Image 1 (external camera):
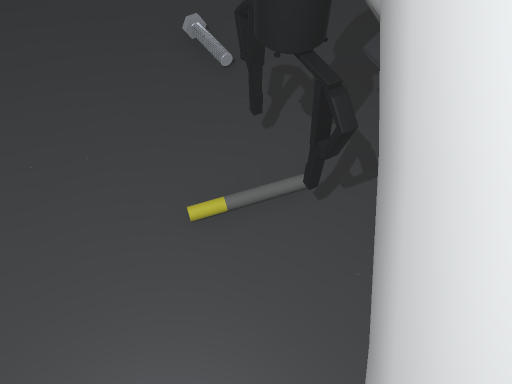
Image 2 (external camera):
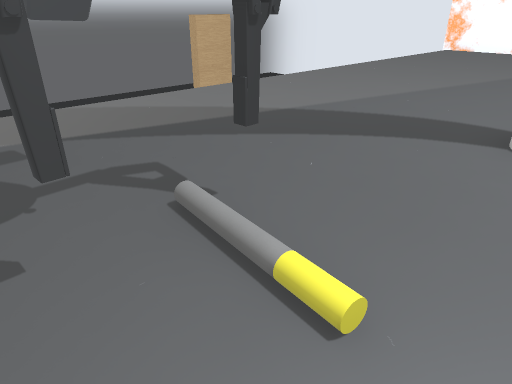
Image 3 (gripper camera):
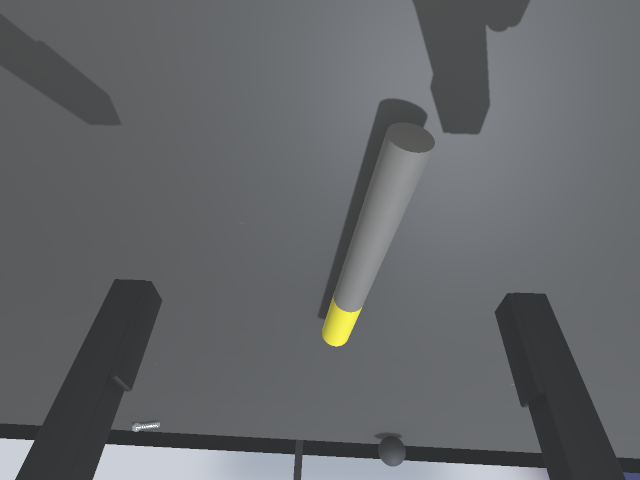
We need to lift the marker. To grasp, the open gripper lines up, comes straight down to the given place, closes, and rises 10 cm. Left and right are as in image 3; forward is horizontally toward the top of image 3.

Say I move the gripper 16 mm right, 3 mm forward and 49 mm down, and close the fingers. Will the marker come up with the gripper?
Yes.

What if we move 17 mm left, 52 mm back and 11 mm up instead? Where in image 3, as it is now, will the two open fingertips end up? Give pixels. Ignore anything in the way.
(146, 387) and (414, 397)

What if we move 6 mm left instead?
(139, 289) and (481, 301)

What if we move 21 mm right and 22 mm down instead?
(239, 236) and (547, 246)

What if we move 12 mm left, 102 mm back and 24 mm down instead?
(208, 354) and (399, 361)

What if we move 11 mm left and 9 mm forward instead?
(110, 272) and (471, 284)
